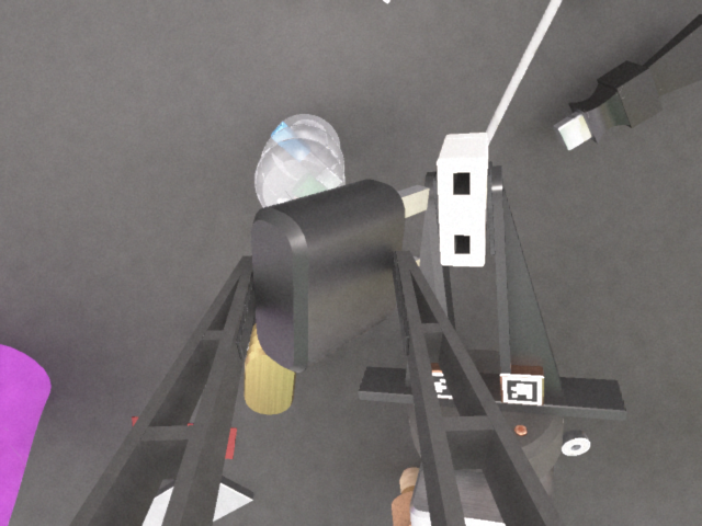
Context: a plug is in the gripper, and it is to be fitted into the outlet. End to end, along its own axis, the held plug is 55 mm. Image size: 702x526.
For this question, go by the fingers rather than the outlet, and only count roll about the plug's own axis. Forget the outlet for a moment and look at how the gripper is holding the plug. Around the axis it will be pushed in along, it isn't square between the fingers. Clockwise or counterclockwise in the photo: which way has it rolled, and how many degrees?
clockwise, 6 degrees
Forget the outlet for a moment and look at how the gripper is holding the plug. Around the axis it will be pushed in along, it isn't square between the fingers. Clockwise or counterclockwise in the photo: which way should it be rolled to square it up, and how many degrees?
counterclockwise, 6 degrees
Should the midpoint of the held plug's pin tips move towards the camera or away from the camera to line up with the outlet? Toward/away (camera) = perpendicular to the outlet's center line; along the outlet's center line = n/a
away
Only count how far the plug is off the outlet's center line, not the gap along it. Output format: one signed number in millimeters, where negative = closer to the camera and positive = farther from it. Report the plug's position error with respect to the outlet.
-0.9
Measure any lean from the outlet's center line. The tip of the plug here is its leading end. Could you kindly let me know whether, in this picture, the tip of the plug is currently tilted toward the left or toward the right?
The tip is tilted toward the right.
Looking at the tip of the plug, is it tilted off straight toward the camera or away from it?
Away
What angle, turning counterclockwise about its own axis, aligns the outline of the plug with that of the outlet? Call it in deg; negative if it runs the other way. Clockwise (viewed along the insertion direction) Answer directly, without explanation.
7
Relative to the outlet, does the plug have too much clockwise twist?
Yes.
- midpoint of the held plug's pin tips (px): (418, 232)
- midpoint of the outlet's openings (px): (461, 215)
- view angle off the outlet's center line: 27 degrees
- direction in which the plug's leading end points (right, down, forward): [0.68, -0.31, 0.67]
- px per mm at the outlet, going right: 3.1
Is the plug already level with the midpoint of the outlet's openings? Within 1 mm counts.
no
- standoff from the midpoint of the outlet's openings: 18.3 mm
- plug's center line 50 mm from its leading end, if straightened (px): (382, 347)
